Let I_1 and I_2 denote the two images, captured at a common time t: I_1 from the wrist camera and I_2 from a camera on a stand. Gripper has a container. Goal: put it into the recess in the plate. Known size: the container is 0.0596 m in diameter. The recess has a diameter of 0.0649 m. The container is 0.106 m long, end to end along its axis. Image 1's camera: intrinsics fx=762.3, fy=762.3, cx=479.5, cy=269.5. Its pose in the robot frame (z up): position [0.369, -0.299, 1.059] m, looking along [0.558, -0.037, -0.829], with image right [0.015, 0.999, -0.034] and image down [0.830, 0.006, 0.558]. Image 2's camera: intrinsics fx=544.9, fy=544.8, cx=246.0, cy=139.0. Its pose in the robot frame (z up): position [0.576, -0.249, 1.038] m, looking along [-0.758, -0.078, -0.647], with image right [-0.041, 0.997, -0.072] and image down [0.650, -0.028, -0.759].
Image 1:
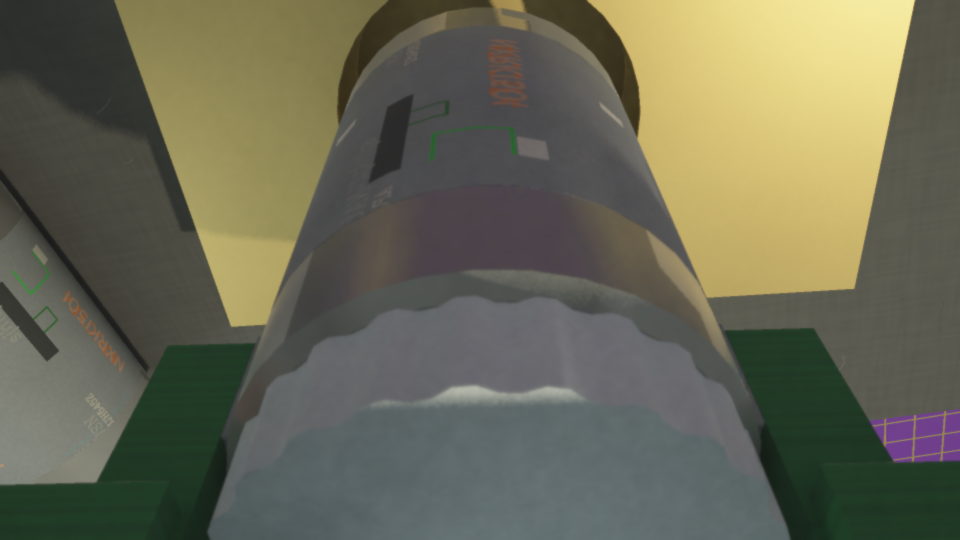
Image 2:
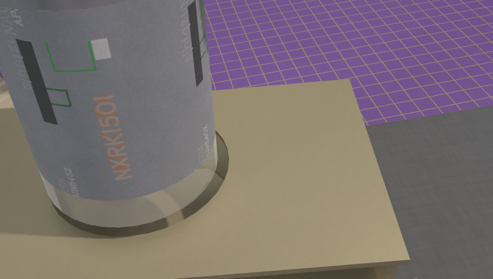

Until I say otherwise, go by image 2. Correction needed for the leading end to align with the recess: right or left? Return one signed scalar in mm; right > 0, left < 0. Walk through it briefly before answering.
Leading end at (133, 166), recess at (139, 166)
Gap along the axis ≈ 3.5 mm
Pushed straight in, it lands at (135, 173)
Its miss has a component of 5.8 px left
Scale that way ≈ 2.84 px/mm
Offset = 5.8 / 2.84 = 2.0 mm
Final answer: 2.0
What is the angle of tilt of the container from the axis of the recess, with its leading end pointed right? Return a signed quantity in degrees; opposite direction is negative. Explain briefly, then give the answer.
Leading end at (133, 166)
50 mm back along its center line: (105, 41)
If it were straight, that would be at (98, 42)
The difference has a component of 7.0 px right
At about 3.48 px/mm, that's 7.0 / 3.48 = 2.0 mm
Its rear end leans asin(2.0 / 50) = 2° that way, so its leading end points left
Final answer: -2
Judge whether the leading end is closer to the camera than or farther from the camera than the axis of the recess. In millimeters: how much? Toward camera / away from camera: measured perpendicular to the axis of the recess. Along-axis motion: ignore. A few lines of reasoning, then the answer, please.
Image 2: leading end at (133, 166), recess at (139, 166)
Image 1: leading end at (484, 147), recess at (487, 124)
Let g be the gap along the axis, d the offset away from image 2's camera, and s the offset to the right in image 2
s ≈ -2.1 mm
In image 2 it looks 0.6 mm out along the axis: 0.75 g + 0.66 d = 0.6
In image 1 it looks 4.9 mm out along the axis: 0.39 g - 0.83 d - 0.39 s = 4.9
Solving: g = 3.6 mm, d = -3.2 mm
Final answer: 3.2 mm closer
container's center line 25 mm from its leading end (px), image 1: (485, 203)
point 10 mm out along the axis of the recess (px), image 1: (486, 143)
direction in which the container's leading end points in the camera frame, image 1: [-0.01, -0.55, 0.83]
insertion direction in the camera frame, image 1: [0.03, -0.56, 0.83]
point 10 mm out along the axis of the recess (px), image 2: (134, 145)
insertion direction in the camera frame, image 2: [0.07, 0.76, 0.65]
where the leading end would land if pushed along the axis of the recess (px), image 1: (484, 140)
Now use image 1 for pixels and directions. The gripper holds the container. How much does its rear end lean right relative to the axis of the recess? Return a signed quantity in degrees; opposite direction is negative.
2
